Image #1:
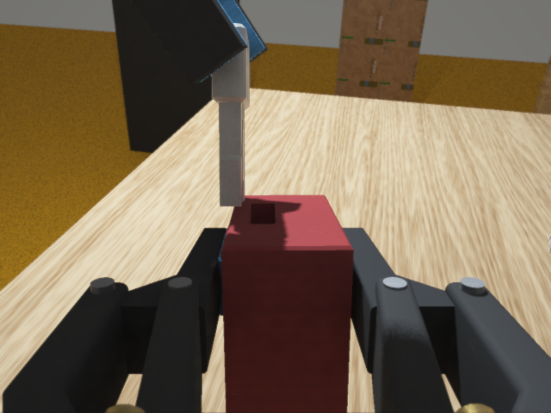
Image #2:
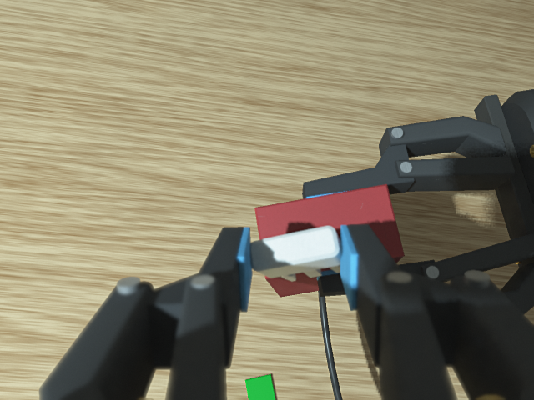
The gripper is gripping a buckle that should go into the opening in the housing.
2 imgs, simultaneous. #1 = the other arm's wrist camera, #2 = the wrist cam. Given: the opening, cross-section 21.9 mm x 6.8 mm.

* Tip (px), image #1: [233, 202]
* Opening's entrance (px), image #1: [262, 212]
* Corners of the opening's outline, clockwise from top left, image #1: [251, 203], [274, 203], [276, 224], [248, 224]
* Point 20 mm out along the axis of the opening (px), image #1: [262, 137]
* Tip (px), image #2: [314, 268]
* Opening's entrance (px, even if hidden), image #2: [322, 246]
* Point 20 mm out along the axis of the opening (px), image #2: [322, 234]
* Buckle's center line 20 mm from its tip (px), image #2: [306, 261]
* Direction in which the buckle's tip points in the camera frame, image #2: [0.23, 0.27, 0.93]
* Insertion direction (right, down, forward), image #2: [0.10, 0.30, 0.95]
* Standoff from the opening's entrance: 2 mm
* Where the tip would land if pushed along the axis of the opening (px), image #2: [314, 269]
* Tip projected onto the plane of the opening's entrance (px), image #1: [233, 209]

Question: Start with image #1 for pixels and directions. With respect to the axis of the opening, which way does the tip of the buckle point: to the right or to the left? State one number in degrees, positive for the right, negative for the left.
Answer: -0.5

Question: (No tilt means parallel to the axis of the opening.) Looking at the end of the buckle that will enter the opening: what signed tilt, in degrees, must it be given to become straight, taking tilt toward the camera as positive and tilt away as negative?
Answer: -7.7°

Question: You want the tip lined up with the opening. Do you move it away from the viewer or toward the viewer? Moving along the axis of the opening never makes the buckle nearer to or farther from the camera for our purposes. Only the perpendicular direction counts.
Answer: Toward

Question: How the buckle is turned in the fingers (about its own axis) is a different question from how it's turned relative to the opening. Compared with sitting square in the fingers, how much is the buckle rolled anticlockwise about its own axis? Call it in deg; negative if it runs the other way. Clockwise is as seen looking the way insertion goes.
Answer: 8.3
